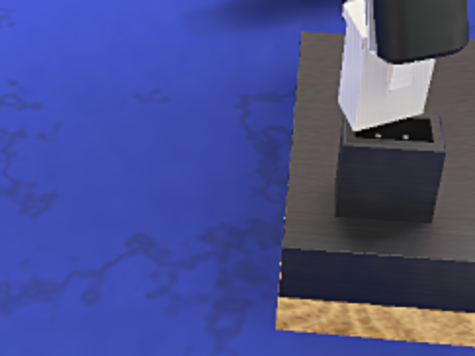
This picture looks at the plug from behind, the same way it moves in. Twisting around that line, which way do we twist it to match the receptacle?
Clockwise.
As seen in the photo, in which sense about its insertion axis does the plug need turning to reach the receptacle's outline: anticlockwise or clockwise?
clockwise
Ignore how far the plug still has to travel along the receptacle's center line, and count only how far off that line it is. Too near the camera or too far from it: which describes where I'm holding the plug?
Too far from it.
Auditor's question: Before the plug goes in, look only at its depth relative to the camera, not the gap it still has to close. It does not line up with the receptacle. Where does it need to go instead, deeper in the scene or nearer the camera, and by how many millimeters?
Nearer the camera, 2 mm
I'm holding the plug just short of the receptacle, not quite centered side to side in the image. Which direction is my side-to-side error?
Leftward.
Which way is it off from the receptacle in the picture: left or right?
Left
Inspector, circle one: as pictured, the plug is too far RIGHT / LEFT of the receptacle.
Left
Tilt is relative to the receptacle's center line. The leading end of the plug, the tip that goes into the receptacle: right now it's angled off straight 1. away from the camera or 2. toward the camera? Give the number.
1
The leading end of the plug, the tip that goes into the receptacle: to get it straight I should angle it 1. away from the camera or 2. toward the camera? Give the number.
2
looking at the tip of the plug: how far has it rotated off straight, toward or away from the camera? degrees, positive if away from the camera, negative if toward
+18°
